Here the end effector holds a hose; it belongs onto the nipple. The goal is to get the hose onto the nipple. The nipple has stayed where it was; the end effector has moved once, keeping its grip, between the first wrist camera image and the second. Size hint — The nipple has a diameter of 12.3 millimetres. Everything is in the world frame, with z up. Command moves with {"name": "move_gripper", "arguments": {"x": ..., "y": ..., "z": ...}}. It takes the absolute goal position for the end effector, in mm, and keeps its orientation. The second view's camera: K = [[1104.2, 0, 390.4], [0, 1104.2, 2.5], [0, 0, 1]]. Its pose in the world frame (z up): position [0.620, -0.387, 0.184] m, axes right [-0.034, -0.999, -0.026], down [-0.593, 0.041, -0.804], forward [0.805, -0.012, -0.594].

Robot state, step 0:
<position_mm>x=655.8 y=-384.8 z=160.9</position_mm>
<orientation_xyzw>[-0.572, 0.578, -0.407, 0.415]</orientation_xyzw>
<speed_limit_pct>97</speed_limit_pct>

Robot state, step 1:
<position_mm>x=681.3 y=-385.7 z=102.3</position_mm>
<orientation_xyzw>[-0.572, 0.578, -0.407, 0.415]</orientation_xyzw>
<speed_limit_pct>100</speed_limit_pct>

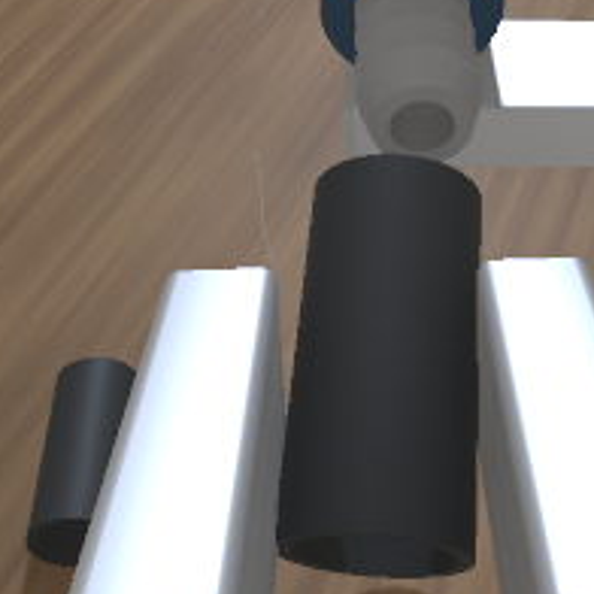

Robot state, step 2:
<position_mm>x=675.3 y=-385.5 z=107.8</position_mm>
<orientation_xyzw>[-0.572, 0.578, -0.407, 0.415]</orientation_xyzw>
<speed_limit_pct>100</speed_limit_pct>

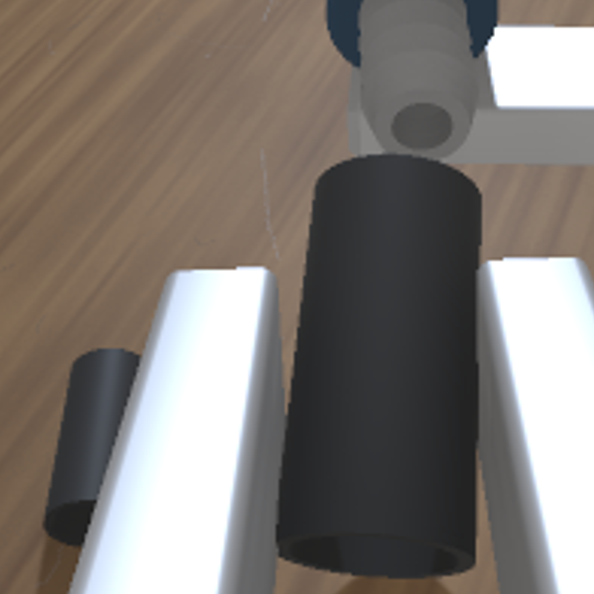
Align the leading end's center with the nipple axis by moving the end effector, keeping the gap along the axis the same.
{"name": "move_gripper", "arguments": {"x": 675.2, "y": -388.3, "z": 105.1}}
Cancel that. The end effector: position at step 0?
x=655.8 y=-384.8 z=160.9
